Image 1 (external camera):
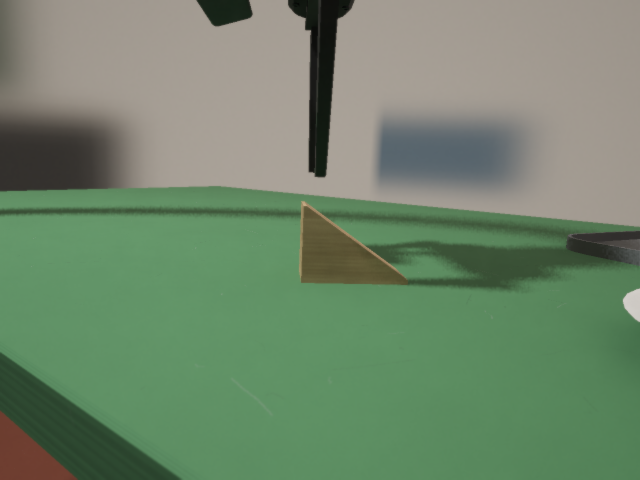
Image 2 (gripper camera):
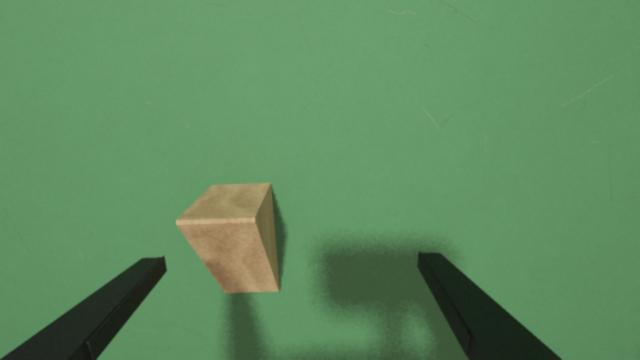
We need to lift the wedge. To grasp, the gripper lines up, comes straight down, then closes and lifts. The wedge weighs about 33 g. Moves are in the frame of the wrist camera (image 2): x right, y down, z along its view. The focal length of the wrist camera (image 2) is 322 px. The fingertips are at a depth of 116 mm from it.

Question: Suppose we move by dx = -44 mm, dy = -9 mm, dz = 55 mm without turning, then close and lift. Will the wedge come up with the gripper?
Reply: Yes

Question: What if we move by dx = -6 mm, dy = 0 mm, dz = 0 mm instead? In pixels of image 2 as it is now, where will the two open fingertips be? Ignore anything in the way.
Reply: (149, 263) and (401, 259)

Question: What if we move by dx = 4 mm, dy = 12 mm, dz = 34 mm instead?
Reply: (209, 270) and (404, 266)
